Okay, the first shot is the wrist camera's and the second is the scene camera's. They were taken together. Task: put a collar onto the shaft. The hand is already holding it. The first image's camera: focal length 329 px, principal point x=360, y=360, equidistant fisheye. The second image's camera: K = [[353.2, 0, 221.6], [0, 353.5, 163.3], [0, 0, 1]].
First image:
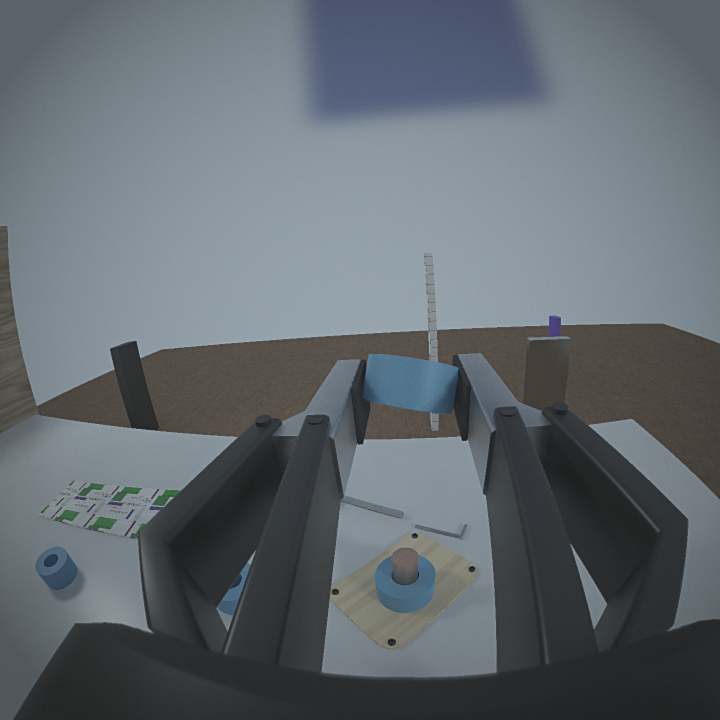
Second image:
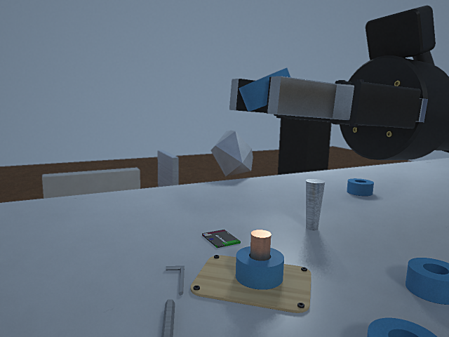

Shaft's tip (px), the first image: x=405, y=556
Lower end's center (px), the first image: x=406, y=406
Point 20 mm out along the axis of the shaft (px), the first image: x=404, y=532
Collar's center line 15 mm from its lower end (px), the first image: x=413, y=366
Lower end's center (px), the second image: x=271, y=101
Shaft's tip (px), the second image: x=261, y=233
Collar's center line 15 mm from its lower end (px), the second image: x=263, y=80
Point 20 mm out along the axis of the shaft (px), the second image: x=262, y=206
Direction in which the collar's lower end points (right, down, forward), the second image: [0.39, 0.91, 0.16]
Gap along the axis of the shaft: 93 mm
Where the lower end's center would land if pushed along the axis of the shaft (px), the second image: x=265, y=231
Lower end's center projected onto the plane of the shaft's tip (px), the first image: x=409, y=564

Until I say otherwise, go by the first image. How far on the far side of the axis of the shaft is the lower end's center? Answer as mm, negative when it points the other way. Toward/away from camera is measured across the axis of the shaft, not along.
-6

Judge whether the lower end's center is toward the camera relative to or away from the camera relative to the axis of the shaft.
Toward

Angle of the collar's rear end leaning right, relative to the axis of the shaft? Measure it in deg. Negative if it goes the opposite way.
12.4

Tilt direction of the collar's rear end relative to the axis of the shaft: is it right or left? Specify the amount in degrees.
Right, 12.4°

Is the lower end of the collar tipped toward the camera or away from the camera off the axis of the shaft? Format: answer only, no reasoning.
Toward

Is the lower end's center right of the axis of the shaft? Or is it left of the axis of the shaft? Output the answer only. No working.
Right

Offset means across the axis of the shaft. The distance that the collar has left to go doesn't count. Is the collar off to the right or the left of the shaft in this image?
The right

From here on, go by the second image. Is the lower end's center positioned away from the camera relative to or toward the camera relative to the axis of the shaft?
Away

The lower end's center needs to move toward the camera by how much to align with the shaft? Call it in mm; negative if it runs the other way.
6
